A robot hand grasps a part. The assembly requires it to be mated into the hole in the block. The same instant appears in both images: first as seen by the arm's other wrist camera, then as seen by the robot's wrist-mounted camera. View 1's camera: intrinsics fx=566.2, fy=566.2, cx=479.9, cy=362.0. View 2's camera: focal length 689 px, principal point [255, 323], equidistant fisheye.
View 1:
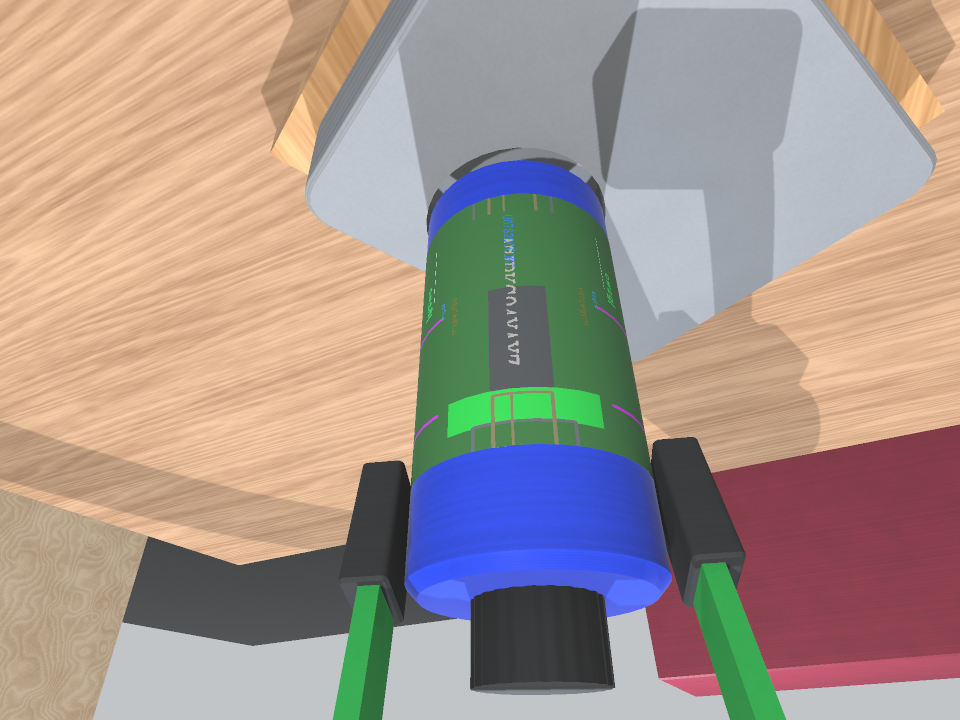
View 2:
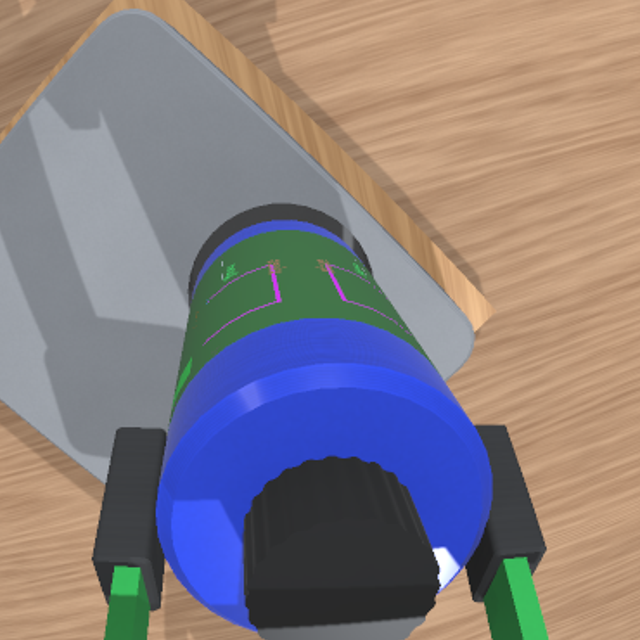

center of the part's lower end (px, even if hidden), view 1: [515, 229]
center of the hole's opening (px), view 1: [515, 226]
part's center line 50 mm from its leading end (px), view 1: [526, 409]
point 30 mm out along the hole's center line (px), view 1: [525, 320]
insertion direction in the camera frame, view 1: [-0.03, -0.82, 0.57]
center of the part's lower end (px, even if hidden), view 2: [282, 307]
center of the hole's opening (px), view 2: [281, 296]
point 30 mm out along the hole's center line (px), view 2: [287, 342]
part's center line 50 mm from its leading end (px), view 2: [303, 402]
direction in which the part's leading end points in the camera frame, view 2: [-0.03, -0.33, 0.94]
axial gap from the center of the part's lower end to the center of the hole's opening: 3 mm
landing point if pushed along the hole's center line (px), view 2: [282, 303]
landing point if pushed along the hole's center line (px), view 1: [514, 220]
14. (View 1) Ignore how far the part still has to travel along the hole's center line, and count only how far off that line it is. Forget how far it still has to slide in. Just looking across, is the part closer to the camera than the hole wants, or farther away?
closer
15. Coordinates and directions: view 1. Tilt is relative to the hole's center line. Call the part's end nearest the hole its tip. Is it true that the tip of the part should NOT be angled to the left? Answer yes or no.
no
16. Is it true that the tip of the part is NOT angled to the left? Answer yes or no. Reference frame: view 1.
yes
